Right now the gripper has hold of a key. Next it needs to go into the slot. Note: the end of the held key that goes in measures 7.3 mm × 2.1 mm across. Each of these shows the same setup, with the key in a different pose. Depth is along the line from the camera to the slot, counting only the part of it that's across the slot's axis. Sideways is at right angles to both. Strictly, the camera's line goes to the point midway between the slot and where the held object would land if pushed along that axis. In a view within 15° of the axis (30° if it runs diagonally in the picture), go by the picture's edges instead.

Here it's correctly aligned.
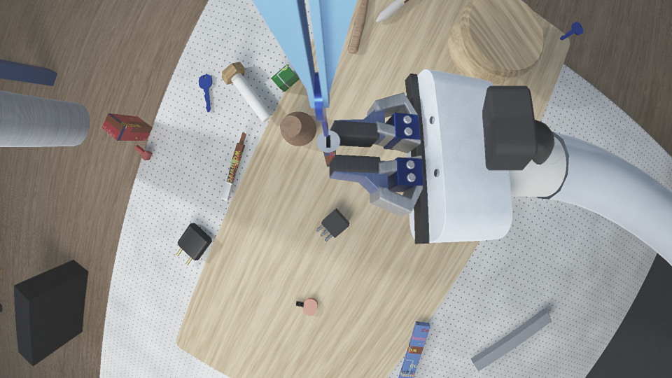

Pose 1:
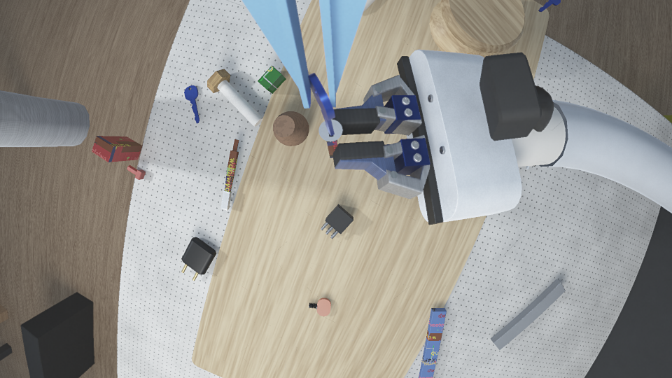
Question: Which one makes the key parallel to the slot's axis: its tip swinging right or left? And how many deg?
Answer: left, 2°
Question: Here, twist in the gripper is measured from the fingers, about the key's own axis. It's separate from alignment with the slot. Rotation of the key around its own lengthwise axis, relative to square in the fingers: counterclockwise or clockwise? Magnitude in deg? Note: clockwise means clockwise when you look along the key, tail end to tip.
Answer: counterclockwise, 26°
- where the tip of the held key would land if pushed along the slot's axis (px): [331, 137]

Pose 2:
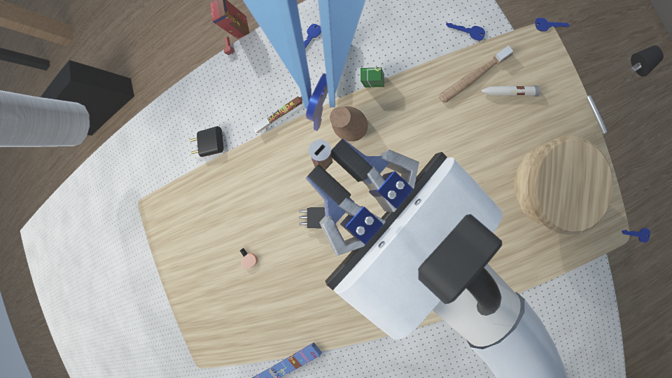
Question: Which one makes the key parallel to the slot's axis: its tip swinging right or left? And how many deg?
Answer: right, 4°
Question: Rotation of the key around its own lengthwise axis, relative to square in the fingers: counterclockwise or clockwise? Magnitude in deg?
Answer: clockwise, 23°
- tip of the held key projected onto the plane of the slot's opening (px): [321, 140]

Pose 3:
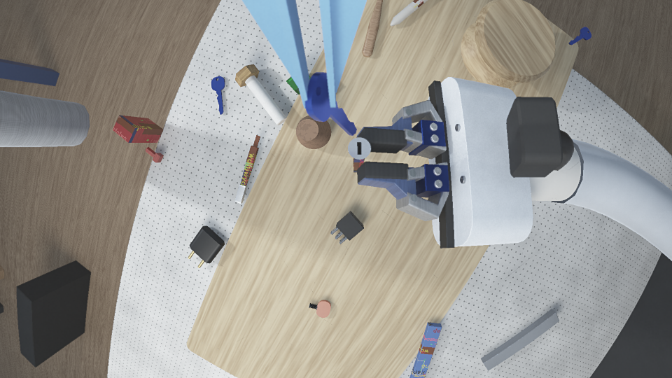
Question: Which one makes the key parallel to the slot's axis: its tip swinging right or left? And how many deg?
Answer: left, 20°
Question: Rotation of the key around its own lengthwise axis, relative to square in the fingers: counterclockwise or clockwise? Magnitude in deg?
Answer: clockwise, 16°
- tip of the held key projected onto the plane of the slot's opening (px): [354, 143]

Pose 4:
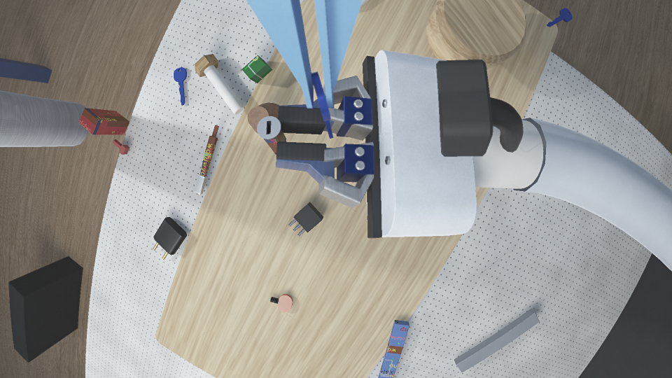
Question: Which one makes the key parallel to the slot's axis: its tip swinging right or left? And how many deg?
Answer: left, 1°
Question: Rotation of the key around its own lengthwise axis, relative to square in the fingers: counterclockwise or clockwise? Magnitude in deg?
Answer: counterclockwise, 15°
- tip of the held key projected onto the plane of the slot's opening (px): [330, 134]

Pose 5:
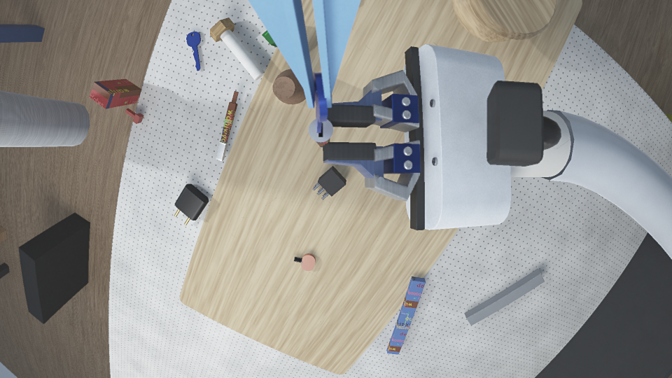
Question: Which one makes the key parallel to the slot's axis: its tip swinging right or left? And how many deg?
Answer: right, 6°
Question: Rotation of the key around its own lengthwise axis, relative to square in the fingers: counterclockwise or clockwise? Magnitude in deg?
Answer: counterclockwise, 8°
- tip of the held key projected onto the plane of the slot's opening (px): [318, 128]

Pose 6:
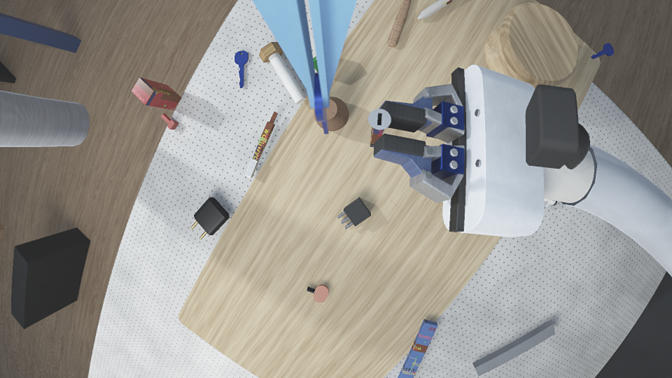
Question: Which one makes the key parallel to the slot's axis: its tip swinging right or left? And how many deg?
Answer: 0°
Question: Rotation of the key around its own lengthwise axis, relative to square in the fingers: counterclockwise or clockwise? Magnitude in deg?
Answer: 0°
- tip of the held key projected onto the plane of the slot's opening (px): [328, 138]

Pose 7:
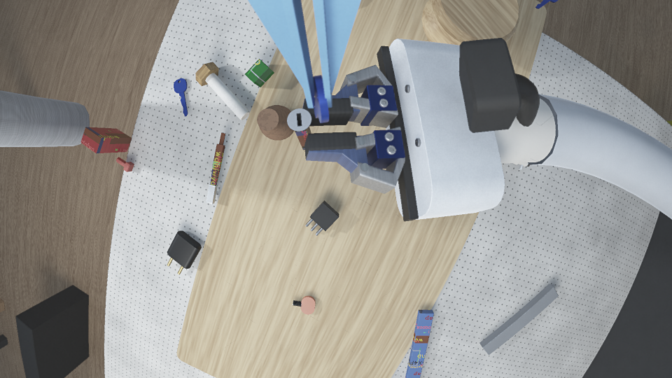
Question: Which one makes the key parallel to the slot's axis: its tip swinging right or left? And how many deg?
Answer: right, 3°
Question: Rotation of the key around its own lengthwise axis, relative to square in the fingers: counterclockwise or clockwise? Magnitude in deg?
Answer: counterclockwise, 9°
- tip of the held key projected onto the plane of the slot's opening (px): [316, 114]
